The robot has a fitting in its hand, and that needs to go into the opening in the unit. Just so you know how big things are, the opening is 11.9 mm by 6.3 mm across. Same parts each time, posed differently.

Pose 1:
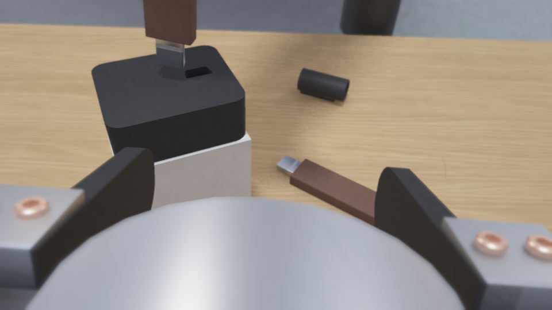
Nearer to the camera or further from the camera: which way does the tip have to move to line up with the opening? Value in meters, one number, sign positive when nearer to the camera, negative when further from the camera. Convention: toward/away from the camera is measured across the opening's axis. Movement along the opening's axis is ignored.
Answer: -0.003
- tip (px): (172, 64)

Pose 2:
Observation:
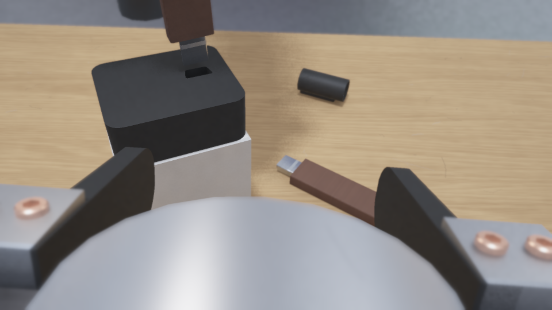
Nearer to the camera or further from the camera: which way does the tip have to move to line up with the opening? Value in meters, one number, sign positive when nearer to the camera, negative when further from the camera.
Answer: 0.004
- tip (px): (194, 60)

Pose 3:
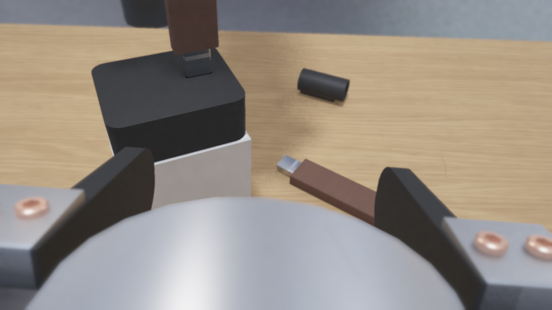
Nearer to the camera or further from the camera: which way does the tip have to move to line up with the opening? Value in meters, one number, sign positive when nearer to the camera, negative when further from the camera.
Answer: 0.000
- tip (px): (197, 71)

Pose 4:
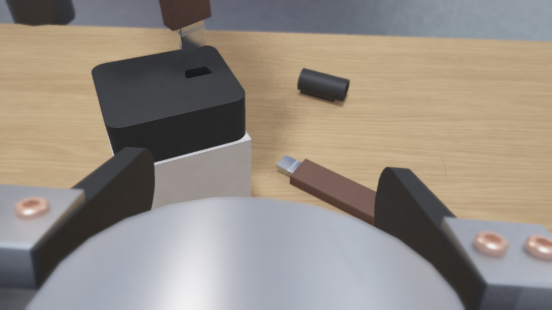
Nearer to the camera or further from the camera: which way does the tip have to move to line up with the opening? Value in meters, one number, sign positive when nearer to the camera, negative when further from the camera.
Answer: 0.005
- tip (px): (192, 46)

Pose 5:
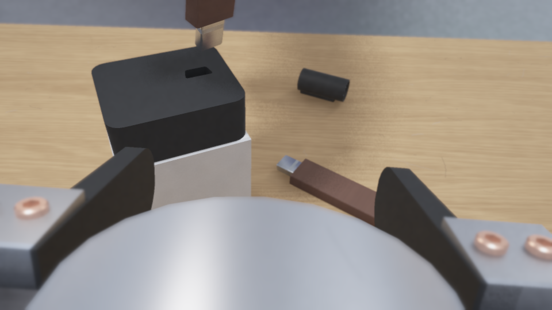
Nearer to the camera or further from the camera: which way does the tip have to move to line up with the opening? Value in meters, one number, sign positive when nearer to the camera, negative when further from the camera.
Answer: -0.002
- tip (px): (207, 44)

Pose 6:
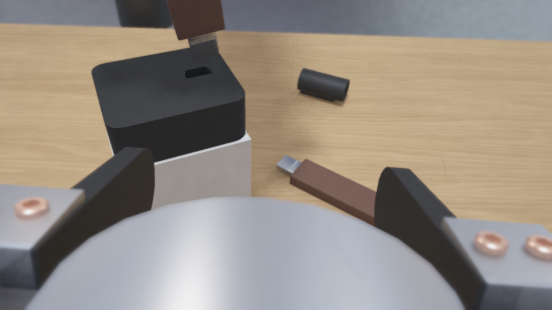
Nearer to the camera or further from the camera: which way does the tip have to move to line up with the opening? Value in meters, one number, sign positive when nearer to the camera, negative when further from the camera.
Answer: -0.004
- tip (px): (205, 52)

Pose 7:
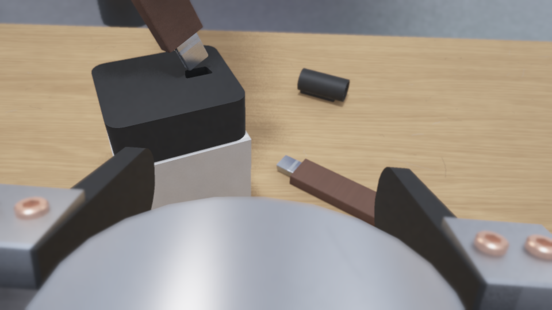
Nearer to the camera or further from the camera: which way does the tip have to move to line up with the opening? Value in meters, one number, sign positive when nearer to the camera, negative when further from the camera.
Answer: 0.002
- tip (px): (195, 62)

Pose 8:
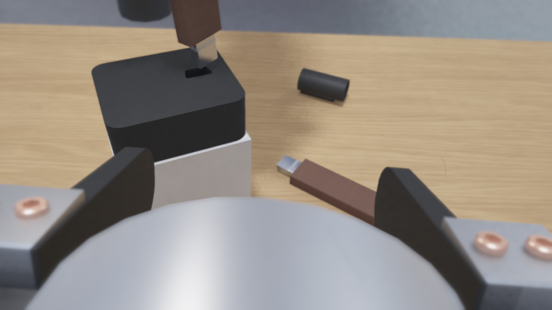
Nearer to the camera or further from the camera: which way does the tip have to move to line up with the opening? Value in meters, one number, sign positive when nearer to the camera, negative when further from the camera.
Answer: 0.001
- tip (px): (204, 61)
